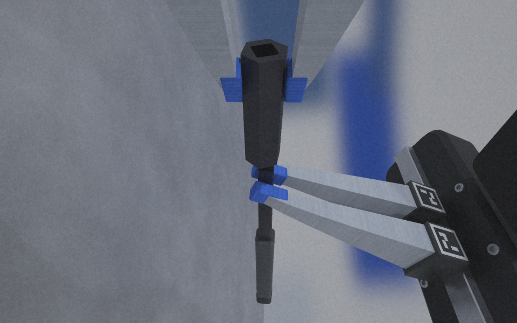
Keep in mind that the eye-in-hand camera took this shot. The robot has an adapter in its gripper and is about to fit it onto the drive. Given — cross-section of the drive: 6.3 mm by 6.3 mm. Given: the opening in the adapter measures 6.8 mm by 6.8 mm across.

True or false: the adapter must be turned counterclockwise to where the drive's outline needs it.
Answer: False
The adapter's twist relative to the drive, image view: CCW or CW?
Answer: CCW
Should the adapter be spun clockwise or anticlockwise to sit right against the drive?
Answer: clockwise
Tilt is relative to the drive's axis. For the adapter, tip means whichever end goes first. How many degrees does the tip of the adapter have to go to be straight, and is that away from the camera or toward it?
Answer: 4.7°, toward the camera
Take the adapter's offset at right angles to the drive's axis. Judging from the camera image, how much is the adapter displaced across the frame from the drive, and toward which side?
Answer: 1.4 mm toward the left
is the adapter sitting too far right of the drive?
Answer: no
